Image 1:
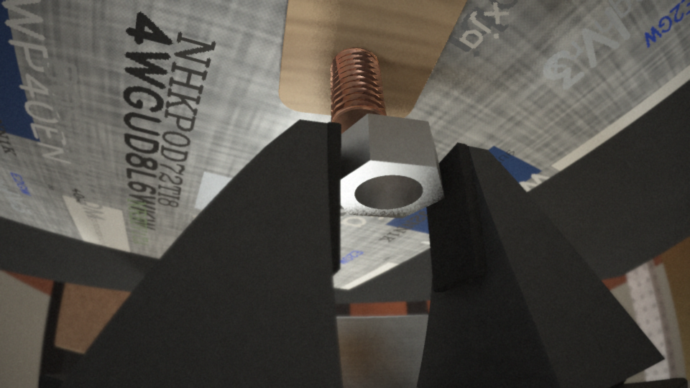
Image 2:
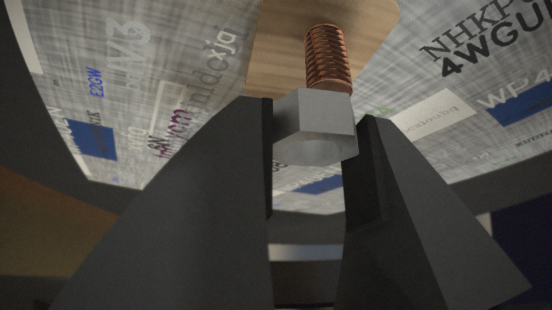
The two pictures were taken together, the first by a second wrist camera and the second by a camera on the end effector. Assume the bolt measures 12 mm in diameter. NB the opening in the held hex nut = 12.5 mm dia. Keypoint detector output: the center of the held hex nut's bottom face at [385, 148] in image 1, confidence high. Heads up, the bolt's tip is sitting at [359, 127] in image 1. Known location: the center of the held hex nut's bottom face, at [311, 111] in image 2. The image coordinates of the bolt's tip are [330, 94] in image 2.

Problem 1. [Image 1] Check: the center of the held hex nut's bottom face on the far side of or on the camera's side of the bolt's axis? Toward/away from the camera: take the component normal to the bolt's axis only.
far side
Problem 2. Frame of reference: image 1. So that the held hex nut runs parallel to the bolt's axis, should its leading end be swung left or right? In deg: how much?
left, 1°
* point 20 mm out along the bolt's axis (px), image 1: [365, 215]
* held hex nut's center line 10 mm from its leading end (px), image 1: [388, 192]
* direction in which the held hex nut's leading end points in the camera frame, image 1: [0.00, -0.87, 0.49]
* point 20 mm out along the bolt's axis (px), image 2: [334, 171]
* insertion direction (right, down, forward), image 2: [0.03, -0.94, 0.35]
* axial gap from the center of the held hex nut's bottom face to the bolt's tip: 5.3 mm
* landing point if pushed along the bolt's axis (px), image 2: [310, 93]
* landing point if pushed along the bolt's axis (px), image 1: [382, 128]
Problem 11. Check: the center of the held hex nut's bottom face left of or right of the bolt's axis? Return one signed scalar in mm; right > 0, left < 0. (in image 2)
-4.7
